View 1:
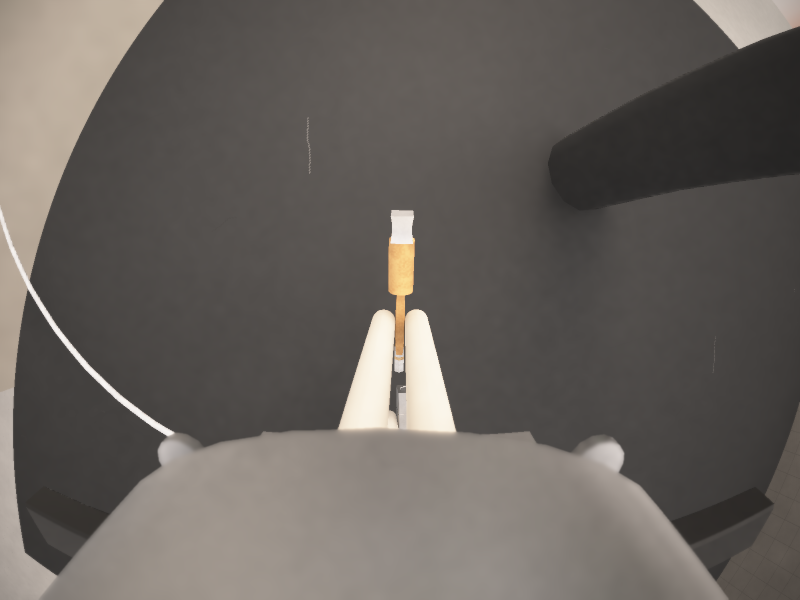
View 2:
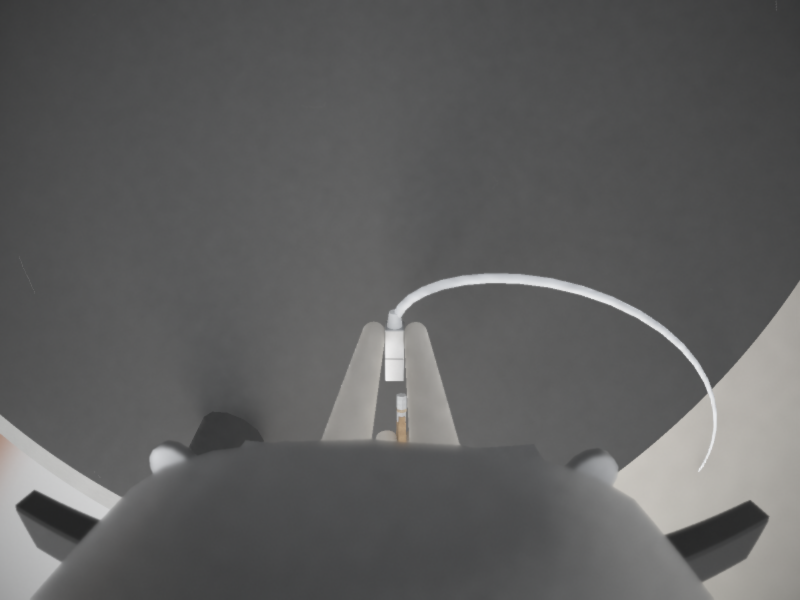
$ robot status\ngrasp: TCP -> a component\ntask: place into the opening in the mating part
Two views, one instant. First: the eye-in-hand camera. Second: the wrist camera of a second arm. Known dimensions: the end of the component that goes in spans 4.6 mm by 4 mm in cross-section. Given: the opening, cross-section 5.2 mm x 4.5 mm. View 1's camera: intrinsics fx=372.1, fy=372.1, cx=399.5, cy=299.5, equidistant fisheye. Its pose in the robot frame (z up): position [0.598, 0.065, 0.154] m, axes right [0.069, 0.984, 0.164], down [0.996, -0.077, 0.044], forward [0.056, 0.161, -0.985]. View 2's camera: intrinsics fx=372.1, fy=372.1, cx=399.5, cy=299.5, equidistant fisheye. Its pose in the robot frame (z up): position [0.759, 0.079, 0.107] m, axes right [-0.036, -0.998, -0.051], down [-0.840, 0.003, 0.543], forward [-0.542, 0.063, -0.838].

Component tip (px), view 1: (398,369)
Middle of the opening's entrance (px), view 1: (405,388)
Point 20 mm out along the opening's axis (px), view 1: (405,347)
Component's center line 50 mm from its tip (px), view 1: (401,261)
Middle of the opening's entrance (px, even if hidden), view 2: (394,375)
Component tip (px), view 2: (401,395)
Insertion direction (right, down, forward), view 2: [0.01, -0.91, -0.41]
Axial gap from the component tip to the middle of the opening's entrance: 10.1 mm
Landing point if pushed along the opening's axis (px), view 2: (401,376)
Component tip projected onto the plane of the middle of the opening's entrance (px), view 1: (399,390)
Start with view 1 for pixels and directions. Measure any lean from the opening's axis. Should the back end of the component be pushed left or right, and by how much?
Left, 2°
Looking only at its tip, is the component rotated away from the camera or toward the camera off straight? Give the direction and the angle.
Away from the camera, 13°
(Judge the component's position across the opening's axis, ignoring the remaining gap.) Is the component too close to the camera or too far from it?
Too close
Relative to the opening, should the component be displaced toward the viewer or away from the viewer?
Away from the viewer
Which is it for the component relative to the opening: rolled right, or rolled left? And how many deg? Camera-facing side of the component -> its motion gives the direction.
Unclear from this view: somewhere between 23 degrees left and 14 degrees right. A closer look or another angle would help.
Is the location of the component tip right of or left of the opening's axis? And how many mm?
Left, 3.0 mm
